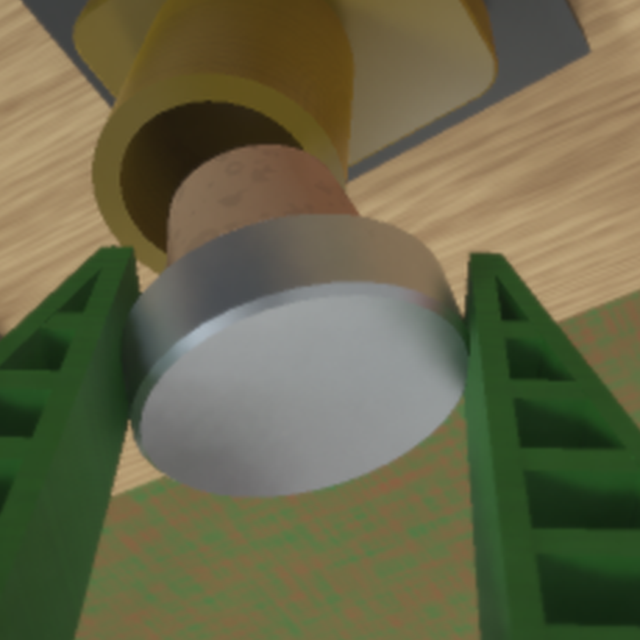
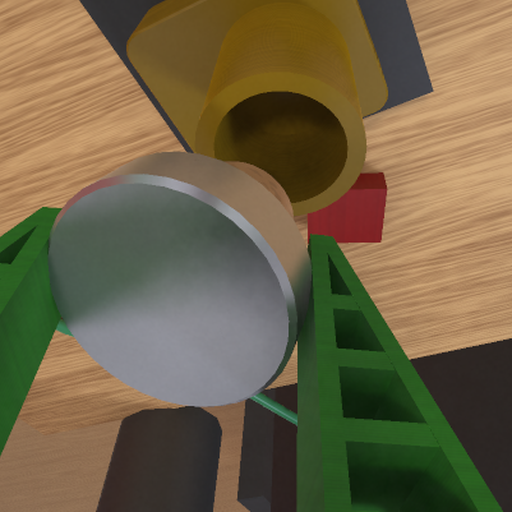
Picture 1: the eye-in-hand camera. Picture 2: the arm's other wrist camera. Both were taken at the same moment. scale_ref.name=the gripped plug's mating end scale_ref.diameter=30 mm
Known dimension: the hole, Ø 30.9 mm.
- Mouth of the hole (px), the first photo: [219, 191]
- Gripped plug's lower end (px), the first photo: [255, 210]
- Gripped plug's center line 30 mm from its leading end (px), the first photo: [302, 381]
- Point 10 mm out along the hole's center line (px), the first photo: [210, 226]
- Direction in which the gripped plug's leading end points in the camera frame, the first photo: [-0.25, -0.75, 0.61]
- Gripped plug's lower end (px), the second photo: [239, 214]
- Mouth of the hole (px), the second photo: [280, 152]
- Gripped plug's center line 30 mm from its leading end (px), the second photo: [174, 291]
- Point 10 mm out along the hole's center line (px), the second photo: [279, 178]
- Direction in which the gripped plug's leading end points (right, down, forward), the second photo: [0.25, -0.39, 0.89]
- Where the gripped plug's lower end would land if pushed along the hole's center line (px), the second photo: [245, 171]
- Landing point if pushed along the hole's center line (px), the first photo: [266, 155]

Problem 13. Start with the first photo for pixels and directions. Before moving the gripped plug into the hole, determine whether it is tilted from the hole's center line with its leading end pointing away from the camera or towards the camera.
Towards

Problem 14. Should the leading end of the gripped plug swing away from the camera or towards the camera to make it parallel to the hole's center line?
Away

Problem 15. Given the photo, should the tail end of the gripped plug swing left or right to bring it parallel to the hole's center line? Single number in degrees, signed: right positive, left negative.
-19

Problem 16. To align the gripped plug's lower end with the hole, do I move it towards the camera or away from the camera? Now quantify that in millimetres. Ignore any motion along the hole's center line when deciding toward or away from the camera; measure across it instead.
Away, 8.3 mm

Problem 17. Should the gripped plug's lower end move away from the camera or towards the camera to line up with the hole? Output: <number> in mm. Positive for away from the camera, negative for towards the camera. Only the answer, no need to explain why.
8.3

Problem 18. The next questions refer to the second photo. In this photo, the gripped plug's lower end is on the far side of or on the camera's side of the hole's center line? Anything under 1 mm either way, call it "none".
Far side
